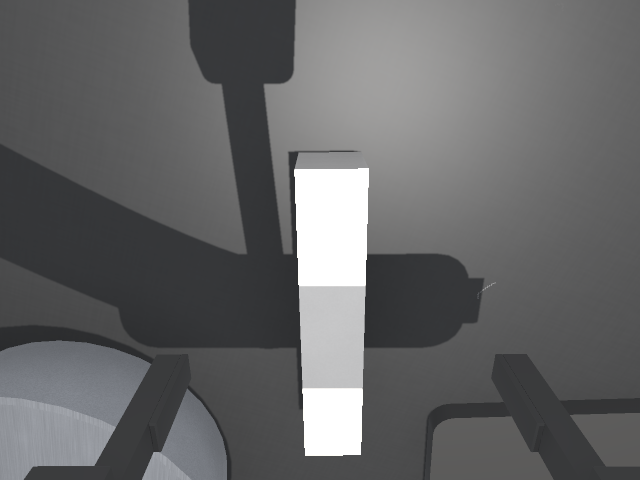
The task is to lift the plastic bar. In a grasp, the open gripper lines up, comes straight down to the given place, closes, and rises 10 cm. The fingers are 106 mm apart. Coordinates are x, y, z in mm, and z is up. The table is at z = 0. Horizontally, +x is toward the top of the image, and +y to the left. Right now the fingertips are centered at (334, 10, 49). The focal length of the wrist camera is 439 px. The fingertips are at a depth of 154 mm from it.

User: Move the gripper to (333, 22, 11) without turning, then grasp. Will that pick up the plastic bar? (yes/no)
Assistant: yes
